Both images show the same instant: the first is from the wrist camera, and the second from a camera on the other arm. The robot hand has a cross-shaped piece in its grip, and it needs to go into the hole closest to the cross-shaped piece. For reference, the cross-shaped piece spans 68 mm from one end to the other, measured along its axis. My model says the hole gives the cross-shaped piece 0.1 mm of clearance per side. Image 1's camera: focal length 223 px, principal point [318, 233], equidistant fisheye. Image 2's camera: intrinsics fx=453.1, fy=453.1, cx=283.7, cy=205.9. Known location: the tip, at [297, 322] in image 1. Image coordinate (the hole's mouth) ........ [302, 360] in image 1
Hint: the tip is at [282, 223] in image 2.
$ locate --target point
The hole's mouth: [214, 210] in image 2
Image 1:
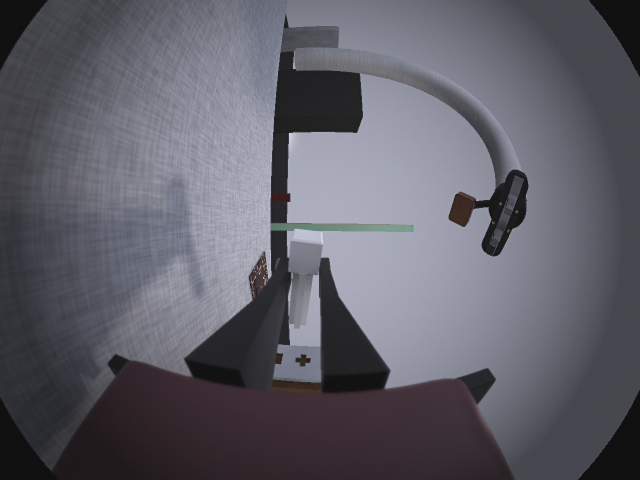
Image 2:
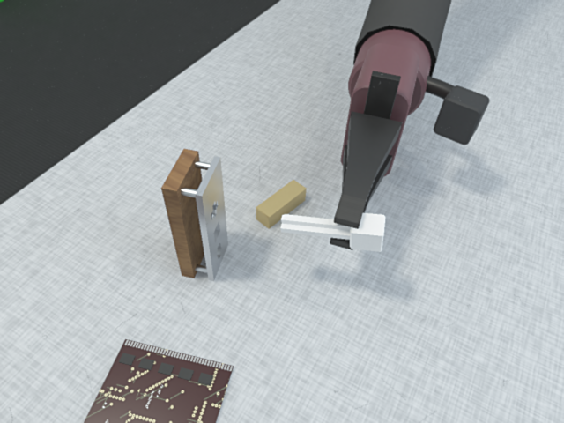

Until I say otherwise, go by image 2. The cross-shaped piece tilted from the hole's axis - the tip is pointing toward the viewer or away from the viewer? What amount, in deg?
6° away
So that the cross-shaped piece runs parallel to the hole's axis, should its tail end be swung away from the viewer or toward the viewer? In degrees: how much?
6° away
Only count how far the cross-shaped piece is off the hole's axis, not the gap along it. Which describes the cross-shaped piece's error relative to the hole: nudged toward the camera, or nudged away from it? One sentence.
It's nudged away from the camera.
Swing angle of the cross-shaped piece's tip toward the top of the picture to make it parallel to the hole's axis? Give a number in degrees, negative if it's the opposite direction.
5
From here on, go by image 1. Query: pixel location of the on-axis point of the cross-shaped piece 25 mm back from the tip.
[300, 295]
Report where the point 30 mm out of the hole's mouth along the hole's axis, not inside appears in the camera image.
[301, 337]
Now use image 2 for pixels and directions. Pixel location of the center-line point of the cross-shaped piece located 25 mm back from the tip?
[318, 226]
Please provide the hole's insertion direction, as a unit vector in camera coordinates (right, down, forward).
[-0.97, -0.19, 0.12]
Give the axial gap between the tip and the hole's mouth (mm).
48.4
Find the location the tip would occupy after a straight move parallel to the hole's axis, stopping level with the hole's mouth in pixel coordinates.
[215, 209]
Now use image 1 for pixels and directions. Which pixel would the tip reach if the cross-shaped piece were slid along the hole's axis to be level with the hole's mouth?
[300, 361]
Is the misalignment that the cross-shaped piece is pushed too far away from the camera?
No
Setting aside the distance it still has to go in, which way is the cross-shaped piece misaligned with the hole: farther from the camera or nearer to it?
Nearer
